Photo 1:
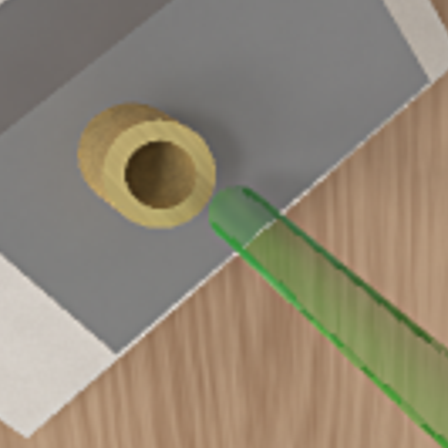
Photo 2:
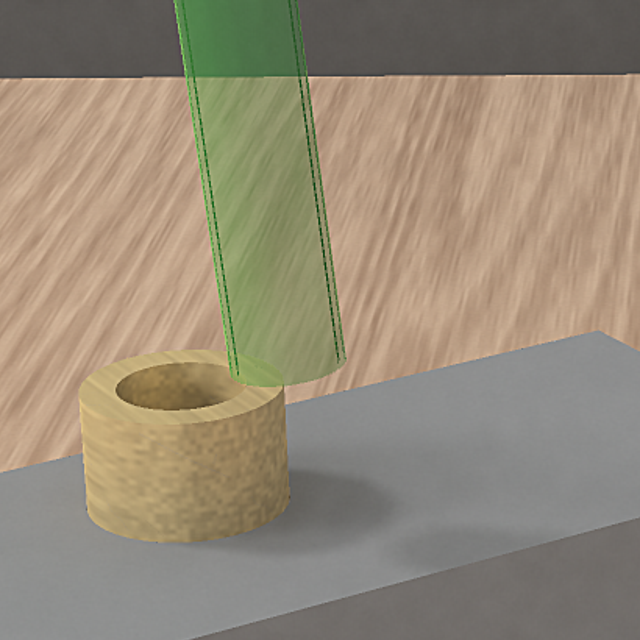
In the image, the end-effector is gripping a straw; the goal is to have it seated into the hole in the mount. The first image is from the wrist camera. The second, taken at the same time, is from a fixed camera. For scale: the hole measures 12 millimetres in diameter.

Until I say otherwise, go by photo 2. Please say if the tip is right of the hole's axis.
yes

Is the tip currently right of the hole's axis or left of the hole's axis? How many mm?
10 mm right

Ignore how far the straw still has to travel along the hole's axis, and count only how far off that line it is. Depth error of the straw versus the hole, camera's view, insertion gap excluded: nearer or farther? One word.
nearer

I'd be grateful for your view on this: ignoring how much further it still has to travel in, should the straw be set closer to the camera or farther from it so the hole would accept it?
farther

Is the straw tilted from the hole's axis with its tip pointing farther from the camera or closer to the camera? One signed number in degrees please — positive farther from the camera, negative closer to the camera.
-1.3

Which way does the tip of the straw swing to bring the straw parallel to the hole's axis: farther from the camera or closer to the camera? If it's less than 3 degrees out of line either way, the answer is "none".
none

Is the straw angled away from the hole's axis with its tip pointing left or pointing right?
right
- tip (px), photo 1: (238, 214)
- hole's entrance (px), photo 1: (161, 175)
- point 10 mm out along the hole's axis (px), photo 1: (185, 192)
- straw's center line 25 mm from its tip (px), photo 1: (291, 261)
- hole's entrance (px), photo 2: (181, 385)
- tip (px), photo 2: (288, 365)
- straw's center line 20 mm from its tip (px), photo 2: (257, 148)
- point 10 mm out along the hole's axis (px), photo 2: (174, 282)
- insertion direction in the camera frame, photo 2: [0.04, 0.93, 0.36]
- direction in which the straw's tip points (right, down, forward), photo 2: [0.13, 0.93, 0.34]
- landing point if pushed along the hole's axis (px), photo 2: (290, 414)
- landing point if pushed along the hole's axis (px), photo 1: (226, 206)

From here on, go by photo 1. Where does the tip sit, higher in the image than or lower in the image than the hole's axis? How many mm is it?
9 mm lower

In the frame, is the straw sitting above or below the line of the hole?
Below

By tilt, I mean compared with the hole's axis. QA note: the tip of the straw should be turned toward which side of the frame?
Left

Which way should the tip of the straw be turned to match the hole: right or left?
Left
